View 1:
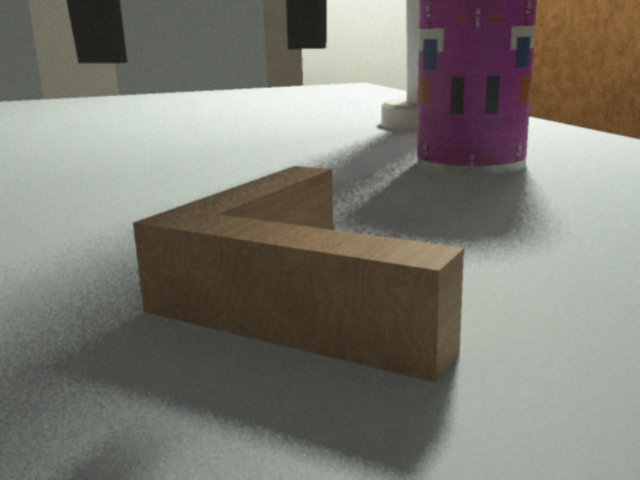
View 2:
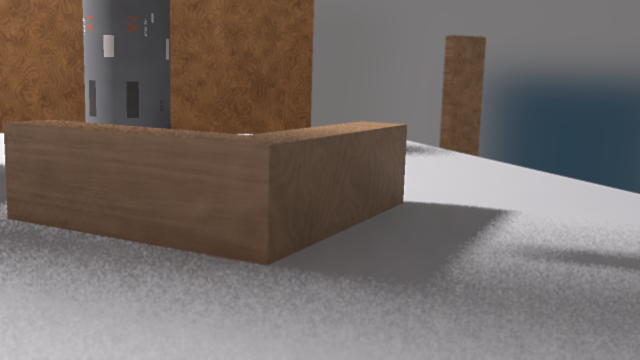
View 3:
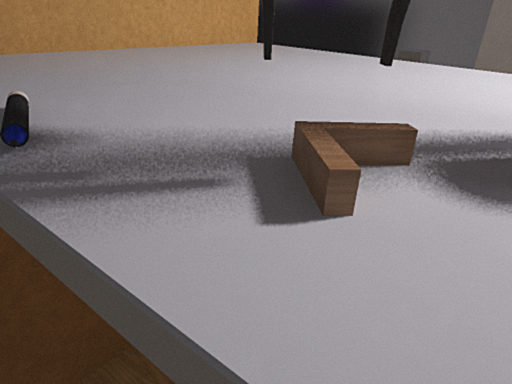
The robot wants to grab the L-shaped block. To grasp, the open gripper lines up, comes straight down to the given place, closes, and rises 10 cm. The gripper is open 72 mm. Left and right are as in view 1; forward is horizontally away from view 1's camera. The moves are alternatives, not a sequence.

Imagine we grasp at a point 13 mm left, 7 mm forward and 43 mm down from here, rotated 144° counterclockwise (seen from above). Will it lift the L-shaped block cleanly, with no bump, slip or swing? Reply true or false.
false

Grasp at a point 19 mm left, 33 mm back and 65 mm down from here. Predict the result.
A finger hits the L-shaped block on the way in.

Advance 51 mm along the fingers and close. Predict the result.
It's held firmly, and lifts cleanly.

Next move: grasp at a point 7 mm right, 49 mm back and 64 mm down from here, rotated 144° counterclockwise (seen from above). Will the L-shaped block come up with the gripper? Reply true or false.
false

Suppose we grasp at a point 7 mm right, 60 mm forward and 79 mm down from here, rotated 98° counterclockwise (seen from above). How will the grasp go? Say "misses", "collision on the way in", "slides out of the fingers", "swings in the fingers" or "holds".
collision on the way in

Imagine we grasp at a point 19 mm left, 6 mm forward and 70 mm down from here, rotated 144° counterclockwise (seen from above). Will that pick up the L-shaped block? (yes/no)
yes

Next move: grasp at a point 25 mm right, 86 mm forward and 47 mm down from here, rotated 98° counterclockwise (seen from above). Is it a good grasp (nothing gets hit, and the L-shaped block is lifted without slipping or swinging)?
No
